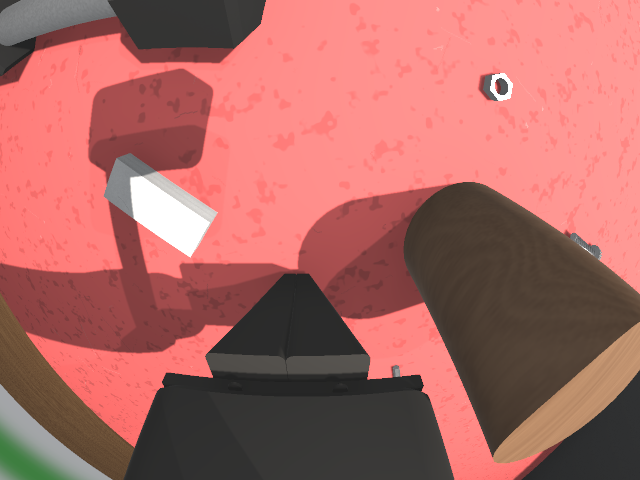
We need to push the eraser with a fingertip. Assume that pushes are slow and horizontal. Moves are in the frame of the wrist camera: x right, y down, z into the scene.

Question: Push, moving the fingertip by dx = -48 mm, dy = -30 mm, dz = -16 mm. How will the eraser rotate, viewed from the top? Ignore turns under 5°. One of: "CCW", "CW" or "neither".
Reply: neither

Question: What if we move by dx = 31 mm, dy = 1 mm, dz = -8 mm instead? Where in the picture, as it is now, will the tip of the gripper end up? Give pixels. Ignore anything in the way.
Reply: [357, 289]

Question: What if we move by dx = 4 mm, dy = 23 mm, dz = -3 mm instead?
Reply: [304, 328]

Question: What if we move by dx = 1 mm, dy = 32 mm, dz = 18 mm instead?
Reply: [302, 332]
